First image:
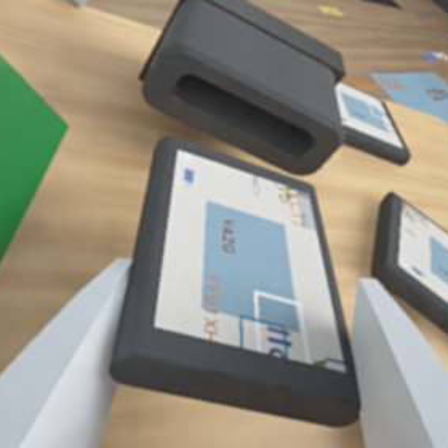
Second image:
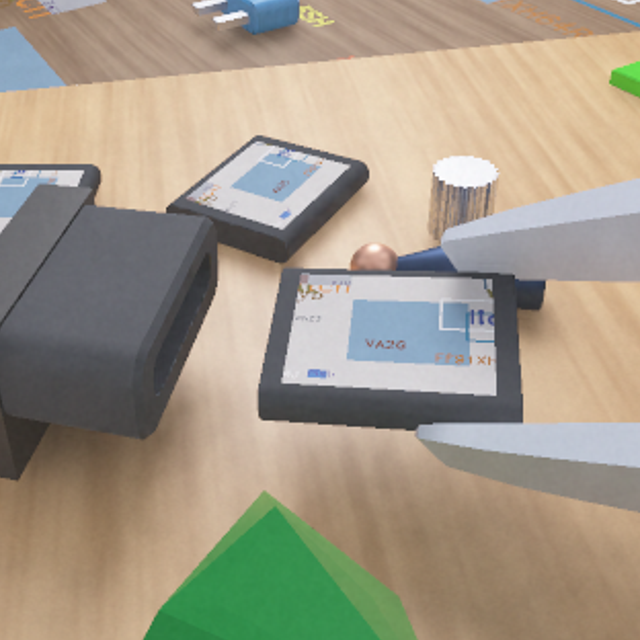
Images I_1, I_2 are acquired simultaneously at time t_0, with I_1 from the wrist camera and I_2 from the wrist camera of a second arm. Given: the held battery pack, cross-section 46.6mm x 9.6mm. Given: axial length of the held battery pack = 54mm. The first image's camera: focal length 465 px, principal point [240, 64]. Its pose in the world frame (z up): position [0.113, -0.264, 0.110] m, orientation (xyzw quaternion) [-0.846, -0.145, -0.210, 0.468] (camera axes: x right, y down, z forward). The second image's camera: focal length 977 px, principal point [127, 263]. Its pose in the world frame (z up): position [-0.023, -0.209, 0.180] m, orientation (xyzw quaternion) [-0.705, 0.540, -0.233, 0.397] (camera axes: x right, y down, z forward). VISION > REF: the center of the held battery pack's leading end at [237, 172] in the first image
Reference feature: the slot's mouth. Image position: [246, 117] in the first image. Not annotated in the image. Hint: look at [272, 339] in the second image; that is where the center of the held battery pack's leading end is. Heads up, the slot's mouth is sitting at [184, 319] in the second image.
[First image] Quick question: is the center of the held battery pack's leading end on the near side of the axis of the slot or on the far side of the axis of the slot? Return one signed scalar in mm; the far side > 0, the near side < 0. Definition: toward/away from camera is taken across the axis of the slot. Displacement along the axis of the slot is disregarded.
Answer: 2

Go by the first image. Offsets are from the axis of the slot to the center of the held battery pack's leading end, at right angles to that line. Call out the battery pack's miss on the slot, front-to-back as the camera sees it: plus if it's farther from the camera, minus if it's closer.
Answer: +2 mm
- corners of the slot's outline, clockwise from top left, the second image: [209, 246], [211, 279], [156, 402], [152, 366]
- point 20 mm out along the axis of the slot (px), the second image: [265, 330]
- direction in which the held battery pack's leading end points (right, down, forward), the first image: [-0.03, -0.50, 0.87]

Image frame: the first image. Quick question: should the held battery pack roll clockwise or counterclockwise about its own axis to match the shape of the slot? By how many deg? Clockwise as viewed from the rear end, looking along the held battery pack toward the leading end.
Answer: clockwise, 4 degrees

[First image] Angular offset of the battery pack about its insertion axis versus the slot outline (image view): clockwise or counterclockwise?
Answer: counterclockwise
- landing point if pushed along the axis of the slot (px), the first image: [242, 122]

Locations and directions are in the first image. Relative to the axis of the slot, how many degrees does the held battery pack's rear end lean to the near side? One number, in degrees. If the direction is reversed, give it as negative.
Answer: 1

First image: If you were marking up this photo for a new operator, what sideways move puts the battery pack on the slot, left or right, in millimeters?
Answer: Right, 1 mm

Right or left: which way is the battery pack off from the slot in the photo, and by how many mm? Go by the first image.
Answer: Left, 1 mm
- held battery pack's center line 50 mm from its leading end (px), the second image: [496, 349]
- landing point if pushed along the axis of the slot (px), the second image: [185, 326]

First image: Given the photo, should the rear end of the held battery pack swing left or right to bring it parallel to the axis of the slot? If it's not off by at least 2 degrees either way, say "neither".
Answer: left

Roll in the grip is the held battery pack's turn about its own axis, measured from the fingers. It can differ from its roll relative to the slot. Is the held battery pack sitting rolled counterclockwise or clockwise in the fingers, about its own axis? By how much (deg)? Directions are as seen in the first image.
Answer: clockwise, 23 degrees
